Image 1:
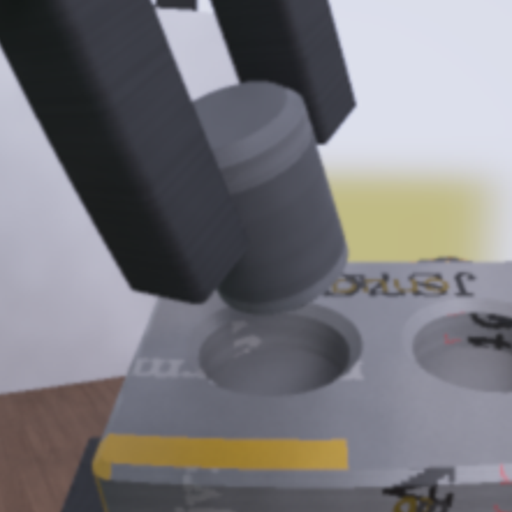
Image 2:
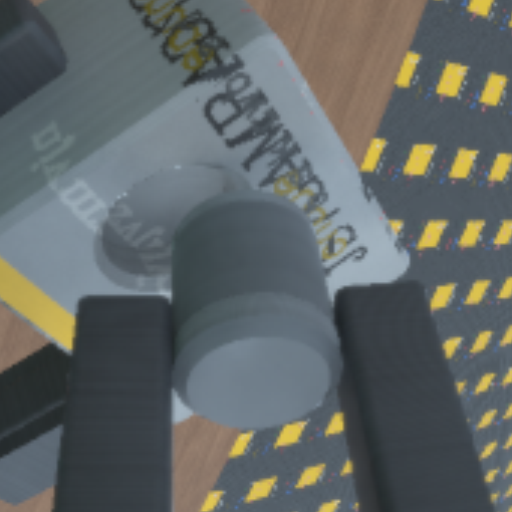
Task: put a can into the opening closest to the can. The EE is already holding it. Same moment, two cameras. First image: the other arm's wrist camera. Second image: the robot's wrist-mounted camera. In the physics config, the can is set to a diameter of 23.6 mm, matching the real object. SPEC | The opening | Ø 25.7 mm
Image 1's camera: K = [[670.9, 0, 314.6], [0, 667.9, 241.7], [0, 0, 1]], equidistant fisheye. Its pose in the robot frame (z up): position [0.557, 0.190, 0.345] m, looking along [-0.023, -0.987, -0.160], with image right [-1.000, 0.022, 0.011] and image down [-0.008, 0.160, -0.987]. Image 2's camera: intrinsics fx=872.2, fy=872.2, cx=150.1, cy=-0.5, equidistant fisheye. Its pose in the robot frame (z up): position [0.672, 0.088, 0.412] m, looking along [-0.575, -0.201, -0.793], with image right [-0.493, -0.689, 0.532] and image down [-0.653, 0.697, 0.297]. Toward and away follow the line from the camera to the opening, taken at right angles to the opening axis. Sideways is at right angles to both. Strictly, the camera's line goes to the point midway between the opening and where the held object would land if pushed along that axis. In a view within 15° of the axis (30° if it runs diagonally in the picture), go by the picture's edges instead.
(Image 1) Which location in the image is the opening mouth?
(273, 342)

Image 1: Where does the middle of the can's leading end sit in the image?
(284, 272)

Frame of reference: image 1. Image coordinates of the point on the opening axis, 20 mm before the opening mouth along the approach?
(270, 233)

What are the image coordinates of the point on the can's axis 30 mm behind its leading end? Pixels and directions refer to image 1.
(227, 126)

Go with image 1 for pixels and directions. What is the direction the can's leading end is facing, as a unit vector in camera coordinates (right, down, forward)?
[0.26, 0.75, 0.61]

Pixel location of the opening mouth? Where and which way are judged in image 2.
(177, 231)

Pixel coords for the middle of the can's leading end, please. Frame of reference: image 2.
(243, 239)

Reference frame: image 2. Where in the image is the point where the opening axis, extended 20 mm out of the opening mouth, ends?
(221, 314)

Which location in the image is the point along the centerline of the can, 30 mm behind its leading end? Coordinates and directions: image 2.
(257, 375)

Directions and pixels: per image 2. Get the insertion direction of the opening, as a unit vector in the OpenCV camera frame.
[-0.32, -0.46, 0.83]

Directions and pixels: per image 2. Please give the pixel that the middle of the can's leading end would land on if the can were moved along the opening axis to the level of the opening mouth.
(223, 206)

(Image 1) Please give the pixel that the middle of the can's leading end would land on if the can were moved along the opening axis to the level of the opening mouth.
(285, 315)

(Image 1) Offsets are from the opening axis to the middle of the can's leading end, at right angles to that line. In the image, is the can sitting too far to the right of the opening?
Yes

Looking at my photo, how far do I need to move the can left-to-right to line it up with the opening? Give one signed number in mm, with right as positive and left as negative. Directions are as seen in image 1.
-2 mm

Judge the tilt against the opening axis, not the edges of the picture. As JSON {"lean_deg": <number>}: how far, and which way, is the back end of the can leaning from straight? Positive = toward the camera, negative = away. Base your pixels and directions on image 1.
{"lean_deg": 13}

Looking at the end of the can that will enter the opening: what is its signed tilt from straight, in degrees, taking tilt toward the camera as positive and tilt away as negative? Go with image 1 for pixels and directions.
-13°

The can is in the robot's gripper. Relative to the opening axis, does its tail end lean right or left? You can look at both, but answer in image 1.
Left

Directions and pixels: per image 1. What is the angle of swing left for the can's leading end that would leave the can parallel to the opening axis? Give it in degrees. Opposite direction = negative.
+16

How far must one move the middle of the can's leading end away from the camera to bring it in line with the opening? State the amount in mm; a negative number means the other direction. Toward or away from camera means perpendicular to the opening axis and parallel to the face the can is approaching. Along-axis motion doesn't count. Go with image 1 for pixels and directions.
-9
